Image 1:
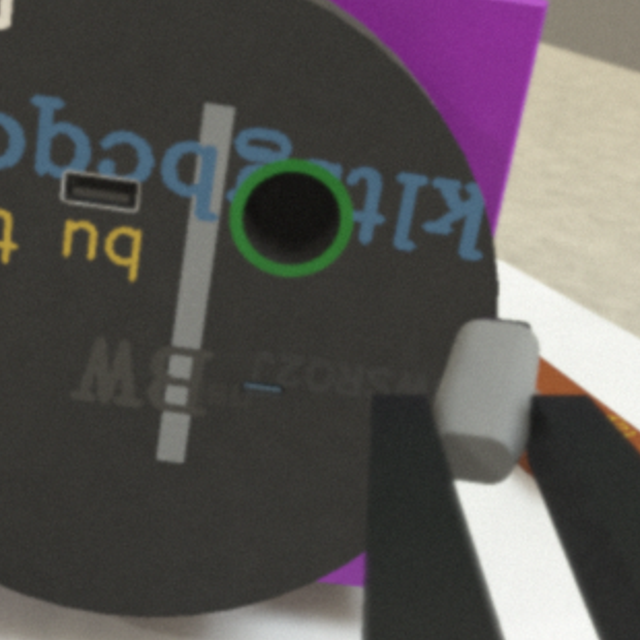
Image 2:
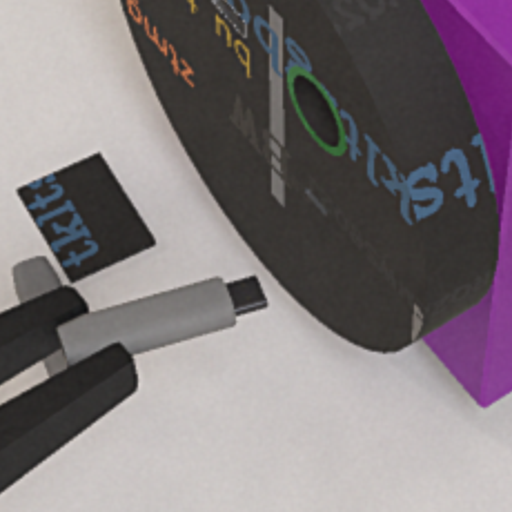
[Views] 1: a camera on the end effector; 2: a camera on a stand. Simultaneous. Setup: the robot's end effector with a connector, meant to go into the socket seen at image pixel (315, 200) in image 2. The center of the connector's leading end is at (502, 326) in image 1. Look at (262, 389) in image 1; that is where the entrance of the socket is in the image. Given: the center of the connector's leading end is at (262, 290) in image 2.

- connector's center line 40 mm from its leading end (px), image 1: (471, 454)
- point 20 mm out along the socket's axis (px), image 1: (262, 445)
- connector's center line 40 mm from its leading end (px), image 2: (67, 346)
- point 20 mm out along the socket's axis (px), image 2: (240, 243)
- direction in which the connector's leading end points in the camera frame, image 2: [0.95, -0.26, 0.17]
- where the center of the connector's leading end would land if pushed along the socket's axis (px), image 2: (402, 209)
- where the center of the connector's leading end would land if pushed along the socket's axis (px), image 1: (462, 246)
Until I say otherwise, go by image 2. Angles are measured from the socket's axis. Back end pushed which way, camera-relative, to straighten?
Toward the camera.
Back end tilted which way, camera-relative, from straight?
Away from the camera.
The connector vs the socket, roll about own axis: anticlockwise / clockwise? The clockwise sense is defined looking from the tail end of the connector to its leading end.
anticlockwise
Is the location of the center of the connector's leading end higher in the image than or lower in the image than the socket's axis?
lower
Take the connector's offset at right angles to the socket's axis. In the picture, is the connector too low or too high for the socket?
It's too low in the picture.
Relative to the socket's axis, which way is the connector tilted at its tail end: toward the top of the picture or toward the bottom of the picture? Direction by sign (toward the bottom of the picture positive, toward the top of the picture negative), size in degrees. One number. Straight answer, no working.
-14
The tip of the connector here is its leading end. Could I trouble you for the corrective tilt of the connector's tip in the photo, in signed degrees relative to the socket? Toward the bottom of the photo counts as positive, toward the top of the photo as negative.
-14°
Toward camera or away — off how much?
43.0 mm toward the camera.
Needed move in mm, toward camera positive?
-43.0 mm
